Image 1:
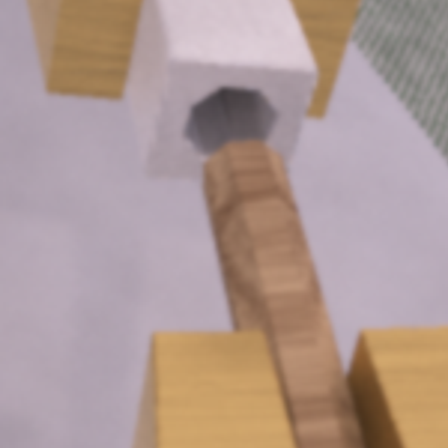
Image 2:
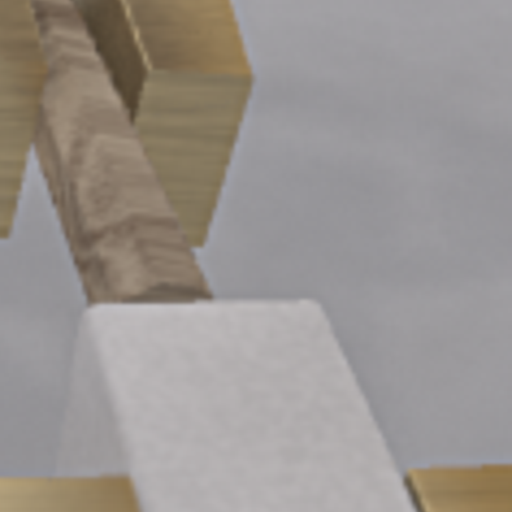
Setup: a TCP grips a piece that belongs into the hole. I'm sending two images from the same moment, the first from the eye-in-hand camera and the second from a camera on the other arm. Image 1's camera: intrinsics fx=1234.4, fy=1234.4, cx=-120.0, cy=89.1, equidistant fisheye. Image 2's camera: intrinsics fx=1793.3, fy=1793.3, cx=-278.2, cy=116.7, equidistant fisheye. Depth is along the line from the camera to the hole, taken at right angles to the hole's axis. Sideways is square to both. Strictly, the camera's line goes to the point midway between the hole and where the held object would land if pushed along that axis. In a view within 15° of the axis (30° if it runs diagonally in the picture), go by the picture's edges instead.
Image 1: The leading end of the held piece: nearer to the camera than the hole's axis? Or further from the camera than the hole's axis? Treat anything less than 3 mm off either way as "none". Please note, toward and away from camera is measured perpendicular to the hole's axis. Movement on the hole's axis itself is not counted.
none
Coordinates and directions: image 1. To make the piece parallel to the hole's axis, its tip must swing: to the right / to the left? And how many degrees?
0 degrees
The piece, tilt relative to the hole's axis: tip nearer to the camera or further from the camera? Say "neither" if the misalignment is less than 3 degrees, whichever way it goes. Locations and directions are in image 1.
neither
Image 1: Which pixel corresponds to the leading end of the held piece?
(241, 170)
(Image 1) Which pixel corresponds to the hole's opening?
(230, 125)
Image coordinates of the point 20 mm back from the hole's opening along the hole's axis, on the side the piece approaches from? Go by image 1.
(265, 256)
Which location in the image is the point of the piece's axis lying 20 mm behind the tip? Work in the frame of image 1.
(279, 318)
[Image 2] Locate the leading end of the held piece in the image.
(163, 331)
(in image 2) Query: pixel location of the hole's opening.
(184, 398)
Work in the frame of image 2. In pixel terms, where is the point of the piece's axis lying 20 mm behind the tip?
(104, 184)
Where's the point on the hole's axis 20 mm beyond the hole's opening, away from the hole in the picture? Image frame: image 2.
(124, 231)
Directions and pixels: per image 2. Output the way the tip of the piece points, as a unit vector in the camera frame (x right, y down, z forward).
[0.03, 0.48, -0.88]
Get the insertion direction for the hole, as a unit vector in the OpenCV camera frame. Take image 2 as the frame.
[0.02, 0.50, -0.87]
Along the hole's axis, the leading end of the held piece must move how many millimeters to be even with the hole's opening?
7 mm
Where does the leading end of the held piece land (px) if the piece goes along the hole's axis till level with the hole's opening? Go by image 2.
(187, 398)
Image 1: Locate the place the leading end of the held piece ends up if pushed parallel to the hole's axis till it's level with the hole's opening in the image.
(229, 125)
